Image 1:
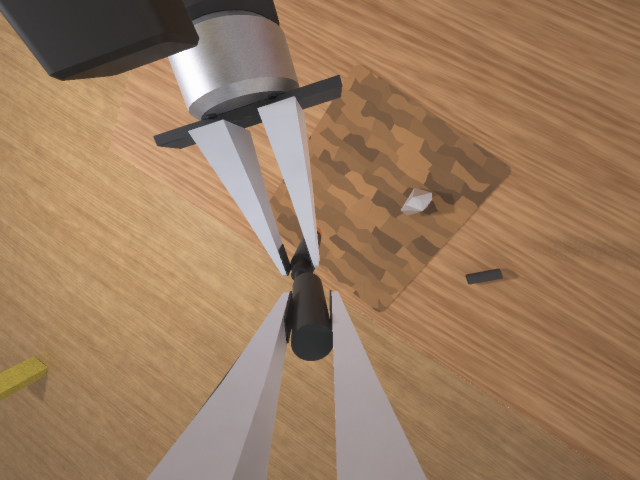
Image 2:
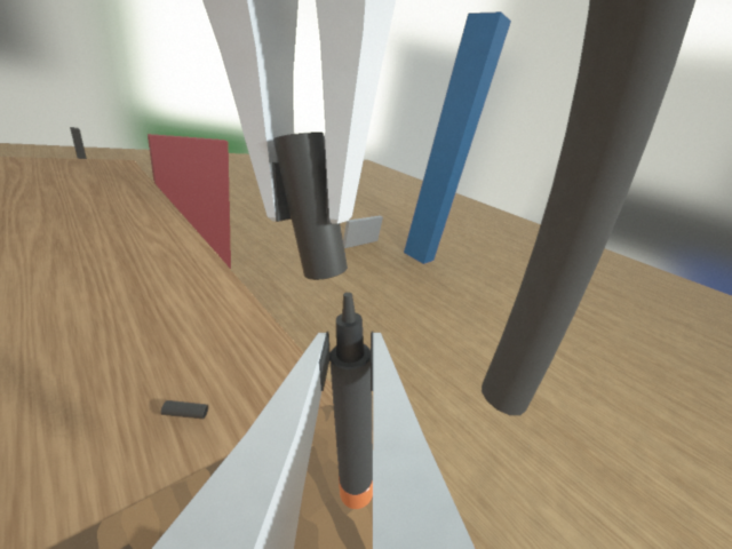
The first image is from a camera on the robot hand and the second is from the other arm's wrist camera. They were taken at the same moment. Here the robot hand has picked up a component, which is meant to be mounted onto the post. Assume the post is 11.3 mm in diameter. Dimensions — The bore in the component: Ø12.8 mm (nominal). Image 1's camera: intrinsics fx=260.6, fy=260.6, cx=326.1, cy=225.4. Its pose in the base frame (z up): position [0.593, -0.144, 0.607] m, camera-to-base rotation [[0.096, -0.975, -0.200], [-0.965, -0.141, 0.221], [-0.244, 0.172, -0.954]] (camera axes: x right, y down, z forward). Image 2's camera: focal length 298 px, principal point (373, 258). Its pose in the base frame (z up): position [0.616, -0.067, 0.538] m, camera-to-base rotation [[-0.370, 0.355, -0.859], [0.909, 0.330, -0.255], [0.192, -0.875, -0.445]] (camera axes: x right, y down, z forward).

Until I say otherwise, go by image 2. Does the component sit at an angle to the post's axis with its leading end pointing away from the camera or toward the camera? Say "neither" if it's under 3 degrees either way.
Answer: Toward

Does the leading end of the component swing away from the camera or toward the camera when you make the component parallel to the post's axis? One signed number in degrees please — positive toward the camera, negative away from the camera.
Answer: -5

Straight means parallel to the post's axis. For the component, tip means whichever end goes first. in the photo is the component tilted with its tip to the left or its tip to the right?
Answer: right
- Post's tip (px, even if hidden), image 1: (296, 282)
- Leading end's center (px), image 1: (307, 286)
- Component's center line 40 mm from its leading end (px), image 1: (311, 333)
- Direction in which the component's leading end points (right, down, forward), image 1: [-0.11, -0.23, 0.97]
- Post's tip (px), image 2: (347, 294)
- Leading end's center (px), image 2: (326, 271)
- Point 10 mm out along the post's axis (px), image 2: (346, 269)
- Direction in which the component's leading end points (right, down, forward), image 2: [0.14, 0.94, 0.31]
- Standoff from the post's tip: 9.3 mm
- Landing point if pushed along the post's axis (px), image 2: (327, 294)
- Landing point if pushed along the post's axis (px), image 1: (309, 279)
